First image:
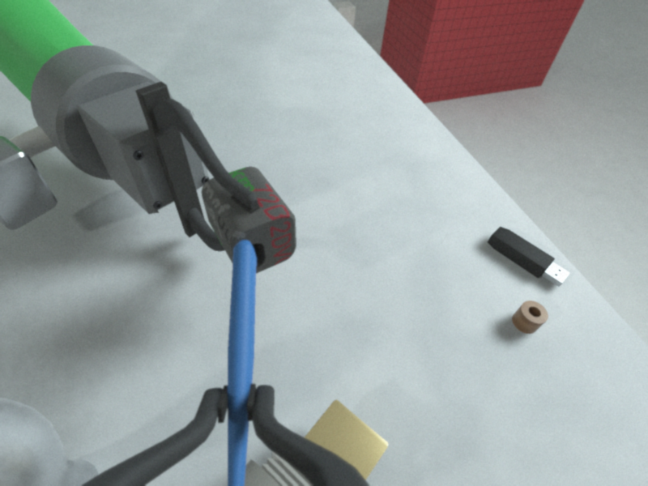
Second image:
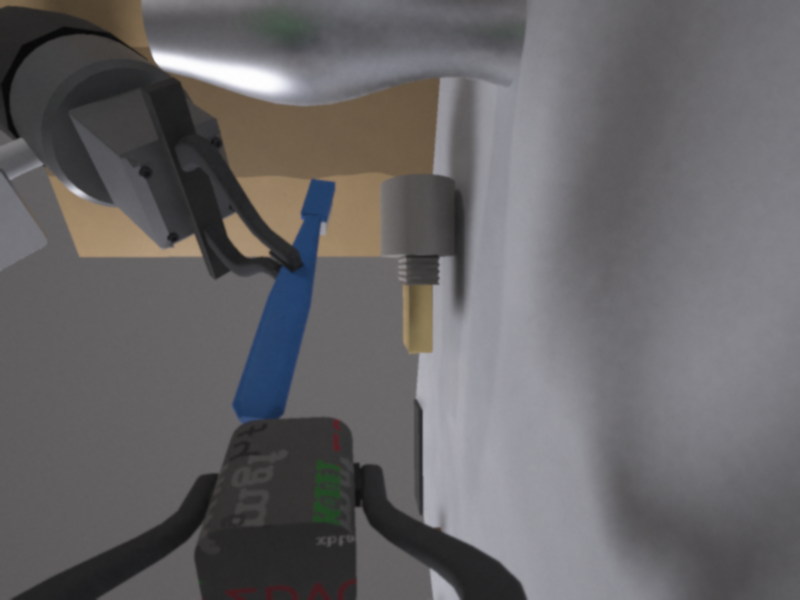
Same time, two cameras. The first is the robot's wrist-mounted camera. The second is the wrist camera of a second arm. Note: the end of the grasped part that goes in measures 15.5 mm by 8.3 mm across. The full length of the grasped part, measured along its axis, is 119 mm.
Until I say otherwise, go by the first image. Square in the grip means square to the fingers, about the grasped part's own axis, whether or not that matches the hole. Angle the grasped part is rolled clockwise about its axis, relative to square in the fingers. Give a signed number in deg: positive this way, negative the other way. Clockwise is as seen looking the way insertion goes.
-4

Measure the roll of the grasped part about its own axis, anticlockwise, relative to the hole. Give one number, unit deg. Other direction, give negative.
4

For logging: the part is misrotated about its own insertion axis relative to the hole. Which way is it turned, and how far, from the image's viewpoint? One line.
counterclockwise 4 degrees

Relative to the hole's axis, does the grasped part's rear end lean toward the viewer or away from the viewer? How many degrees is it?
Away, 3°

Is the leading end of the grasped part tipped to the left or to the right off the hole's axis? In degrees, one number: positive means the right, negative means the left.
28

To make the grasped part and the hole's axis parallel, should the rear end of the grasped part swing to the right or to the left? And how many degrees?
Right, 28°

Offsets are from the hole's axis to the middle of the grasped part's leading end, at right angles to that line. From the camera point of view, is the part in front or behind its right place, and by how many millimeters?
In front, 15.0 mm

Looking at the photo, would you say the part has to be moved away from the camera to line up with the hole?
Yes
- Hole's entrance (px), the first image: (255, 256)
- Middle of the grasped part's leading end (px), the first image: (245, 245)
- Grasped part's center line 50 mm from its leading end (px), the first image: (240, 364)
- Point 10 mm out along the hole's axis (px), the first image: (264, 271)
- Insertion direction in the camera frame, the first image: [-0.52, -0.65, 0.56]
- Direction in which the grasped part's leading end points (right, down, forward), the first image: [-0.08, -0.84, 0.54]
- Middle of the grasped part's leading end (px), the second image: (254, 421)
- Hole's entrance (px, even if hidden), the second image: (303, 441)
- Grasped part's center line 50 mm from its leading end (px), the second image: (291, 294)
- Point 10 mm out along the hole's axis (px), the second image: (306, 420)
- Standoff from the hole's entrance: 4.2 mm
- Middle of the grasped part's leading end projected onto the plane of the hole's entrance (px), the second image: (252, 430)
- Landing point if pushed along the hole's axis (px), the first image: (241, 239)

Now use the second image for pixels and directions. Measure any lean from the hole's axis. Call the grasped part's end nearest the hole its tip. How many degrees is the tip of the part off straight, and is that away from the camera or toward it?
28°, away from the camera

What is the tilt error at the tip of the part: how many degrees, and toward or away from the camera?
28° away from the camera

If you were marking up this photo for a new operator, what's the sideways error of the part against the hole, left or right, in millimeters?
Left, 14.9 mm
